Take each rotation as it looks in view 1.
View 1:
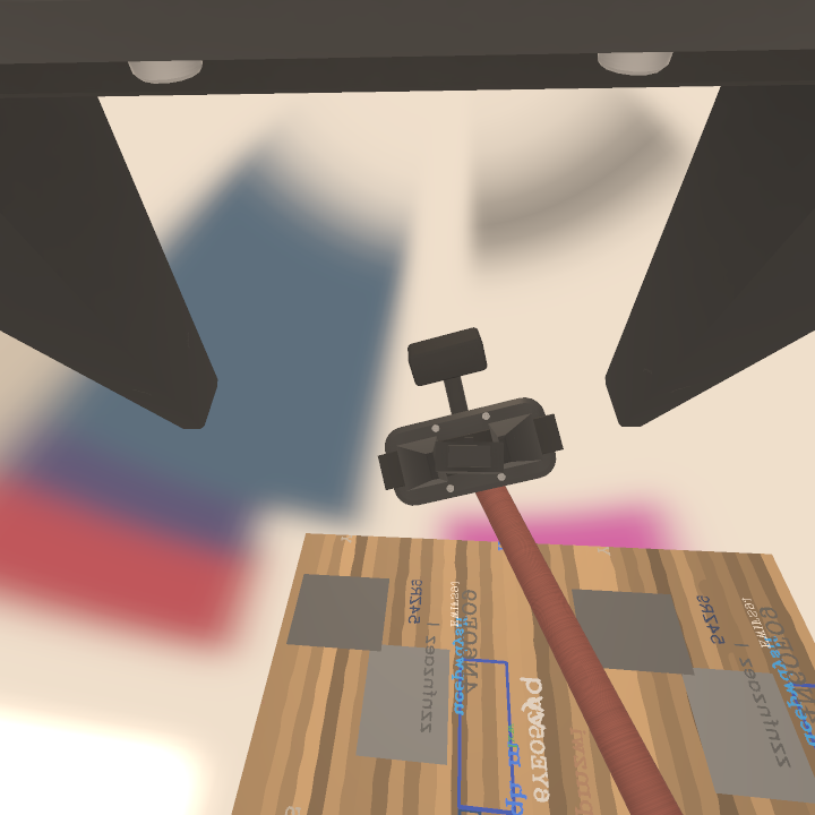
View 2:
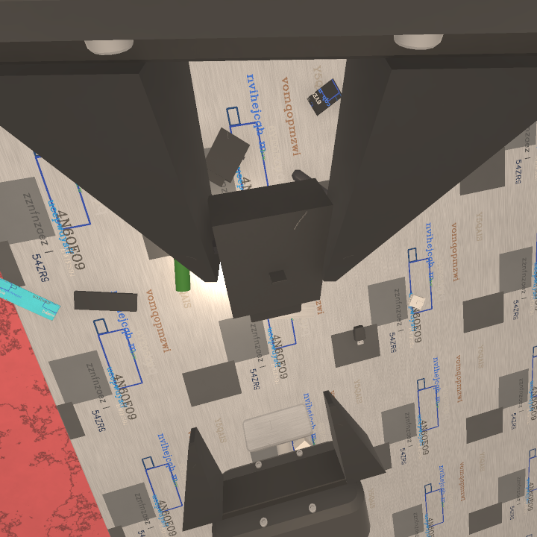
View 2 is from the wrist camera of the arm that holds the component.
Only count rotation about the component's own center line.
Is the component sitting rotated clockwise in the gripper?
yes
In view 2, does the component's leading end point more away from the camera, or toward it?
away
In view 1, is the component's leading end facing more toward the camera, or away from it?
toward
